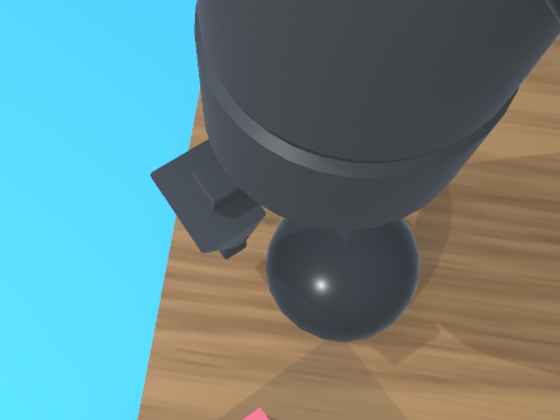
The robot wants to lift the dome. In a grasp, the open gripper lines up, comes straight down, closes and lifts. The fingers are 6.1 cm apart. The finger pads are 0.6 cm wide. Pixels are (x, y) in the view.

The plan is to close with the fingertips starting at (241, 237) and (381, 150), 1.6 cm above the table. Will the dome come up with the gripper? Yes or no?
No
